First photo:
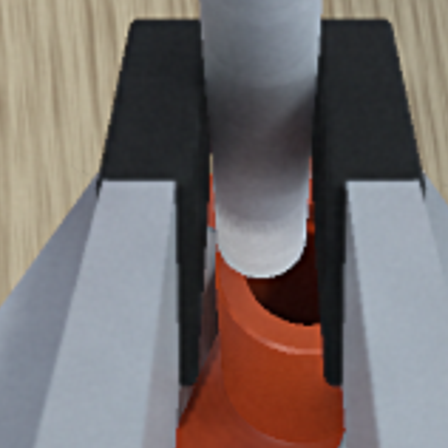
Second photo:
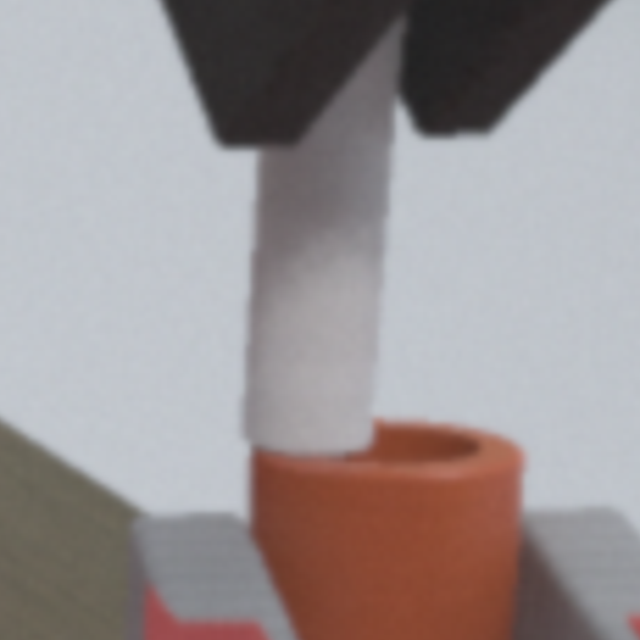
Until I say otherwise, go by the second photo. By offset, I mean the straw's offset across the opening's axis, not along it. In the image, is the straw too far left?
Yes

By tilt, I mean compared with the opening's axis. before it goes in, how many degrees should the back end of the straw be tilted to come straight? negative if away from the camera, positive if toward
-2°

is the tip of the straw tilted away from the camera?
yes
